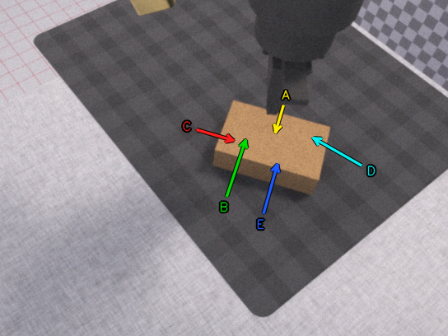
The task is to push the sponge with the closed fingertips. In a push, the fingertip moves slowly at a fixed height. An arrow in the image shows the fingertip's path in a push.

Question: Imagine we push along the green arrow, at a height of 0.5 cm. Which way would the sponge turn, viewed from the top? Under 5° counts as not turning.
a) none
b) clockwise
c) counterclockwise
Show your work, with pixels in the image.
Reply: The push goes from [226, 195] to [245, 140].
In the image, it goes mostly up.
The center of mass is at [271, 146]. Projected to the push's height, it's at [269, 151].
The push's line passes left of the center of mass.
Pushing up, left of the center of mass, turns it clockwise.
Answer: b
